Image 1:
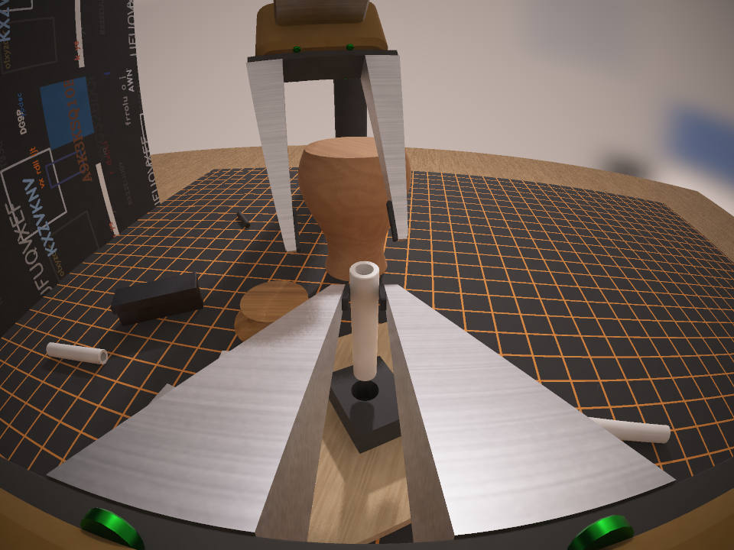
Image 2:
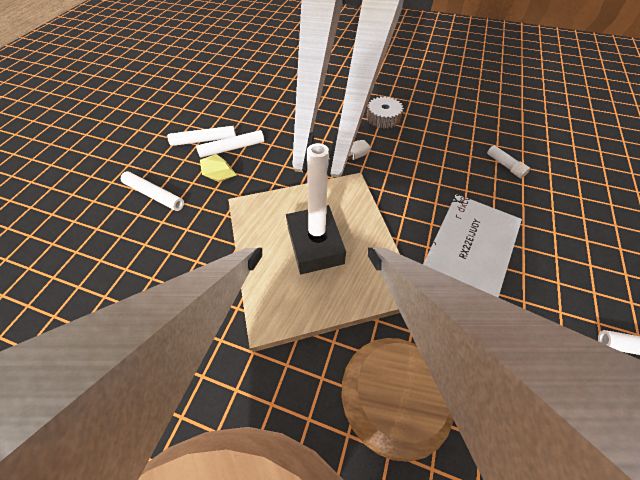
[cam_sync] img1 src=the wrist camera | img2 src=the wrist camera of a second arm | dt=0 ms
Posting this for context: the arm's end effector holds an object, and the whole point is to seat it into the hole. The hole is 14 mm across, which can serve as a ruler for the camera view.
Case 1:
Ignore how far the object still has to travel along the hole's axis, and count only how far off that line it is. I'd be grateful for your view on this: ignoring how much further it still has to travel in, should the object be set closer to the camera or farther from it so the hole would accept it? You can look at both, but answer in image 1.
closer

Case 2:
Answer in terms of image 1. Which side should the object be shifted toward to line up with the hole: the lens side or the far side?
the lens side

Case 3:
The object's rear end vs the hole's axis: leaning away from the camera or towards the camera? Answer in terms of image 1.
towards

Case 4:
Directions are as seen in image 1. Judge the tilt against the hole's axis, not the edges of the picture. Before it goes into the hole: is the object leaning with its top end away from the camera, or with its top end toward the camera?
toward
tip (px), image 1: (364, 371)
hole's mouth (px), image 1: (364, 390)
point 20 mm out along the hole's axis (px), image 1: (364, 362)
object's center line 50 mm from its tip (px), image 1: (364, 294)
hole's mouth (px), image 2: (318, 234)
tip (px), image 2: (317, 229)
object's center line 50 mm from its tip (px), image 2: (317, 169)
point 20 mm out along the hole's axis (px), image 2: (317, 216)
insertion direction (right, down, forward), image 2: [0.01, 0.55, 0.83]
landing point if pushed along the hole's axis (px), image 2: (317, 238)
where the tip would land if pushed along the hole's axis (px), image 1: (365, 385)

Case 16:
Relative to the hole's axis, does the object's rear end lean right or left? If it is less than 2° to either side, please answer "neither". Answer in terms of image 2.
neither

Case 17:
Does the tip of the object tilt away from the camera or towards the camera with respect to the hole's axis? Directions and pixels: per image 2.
towards

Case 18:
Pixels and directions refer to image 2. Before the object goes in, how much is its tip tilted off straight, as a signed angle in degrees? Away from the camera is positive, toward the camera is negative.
-5.0°
